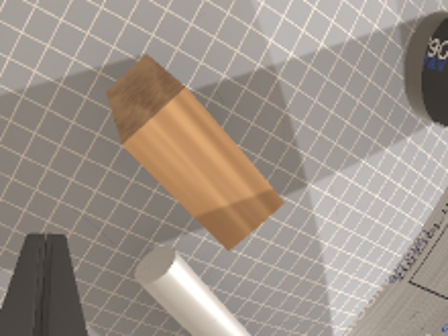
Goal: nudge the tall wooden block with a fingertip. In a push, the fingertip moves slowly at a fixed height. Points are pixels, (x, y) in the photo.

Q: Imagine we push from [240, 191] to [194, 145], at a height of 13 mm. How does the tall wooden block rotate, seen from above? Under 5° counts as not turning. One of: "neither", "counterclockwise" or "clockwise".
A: neither
